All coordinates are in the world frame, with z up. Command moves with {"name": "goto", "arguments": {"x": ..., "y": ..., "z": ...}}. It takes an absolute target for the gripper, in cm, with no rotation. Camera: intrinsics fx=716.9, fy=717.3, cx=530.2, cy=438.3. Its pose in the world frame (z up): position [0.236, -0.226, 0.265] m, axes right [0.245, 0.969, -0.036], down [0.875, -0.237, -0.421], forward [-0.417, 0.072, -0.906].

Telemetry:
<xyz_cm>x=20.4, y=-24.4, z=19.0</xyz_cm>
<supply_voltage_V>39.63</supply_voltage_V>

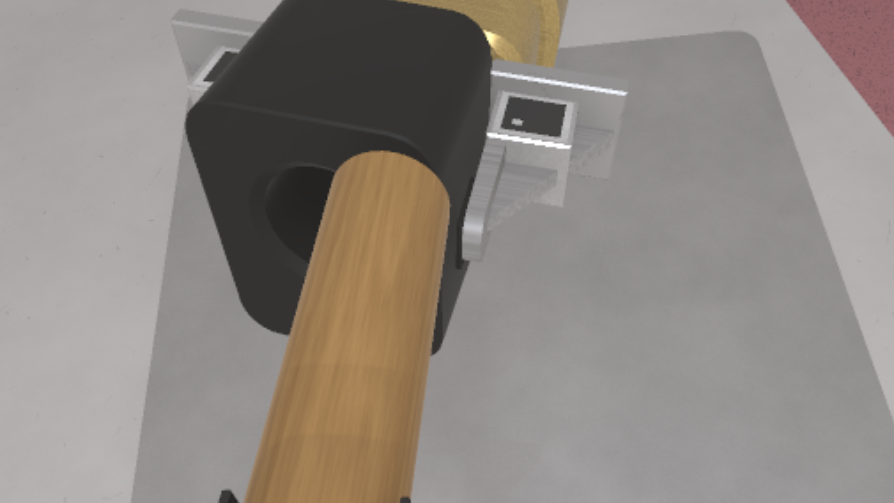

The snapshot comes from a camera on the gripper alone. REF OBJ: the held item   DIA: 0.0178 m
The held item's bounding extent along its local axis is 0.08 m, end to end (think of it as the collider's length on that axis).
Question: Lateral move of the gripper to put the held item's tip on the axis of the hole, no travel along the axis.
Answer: {"name": "goto", "arguments": {"x": 20.0, "y": -25.8, "z": 17.9}}
